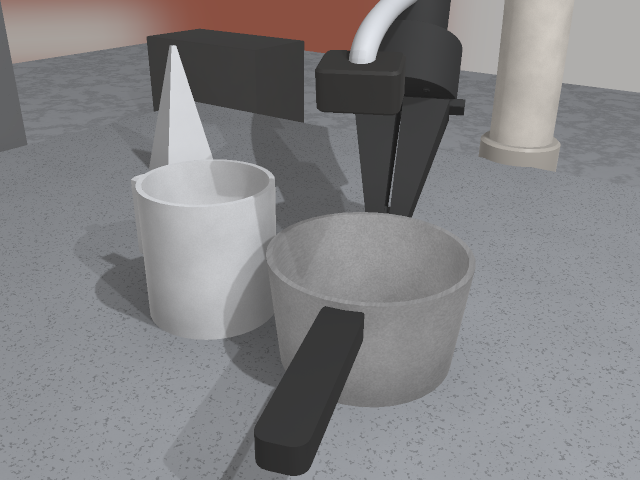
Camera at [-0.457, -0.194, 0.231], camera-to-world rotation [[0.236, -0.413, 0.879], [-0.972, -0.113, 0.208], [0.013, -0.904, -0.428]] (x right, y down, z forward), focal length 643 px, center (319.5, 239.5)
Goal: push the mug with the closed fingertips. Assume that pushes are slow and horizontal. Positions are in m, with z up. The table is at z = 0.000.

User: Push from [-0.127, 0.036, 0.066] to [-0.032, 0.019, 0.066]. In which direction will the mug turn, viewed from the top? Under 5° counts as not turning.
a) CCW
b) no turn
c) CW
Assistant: c
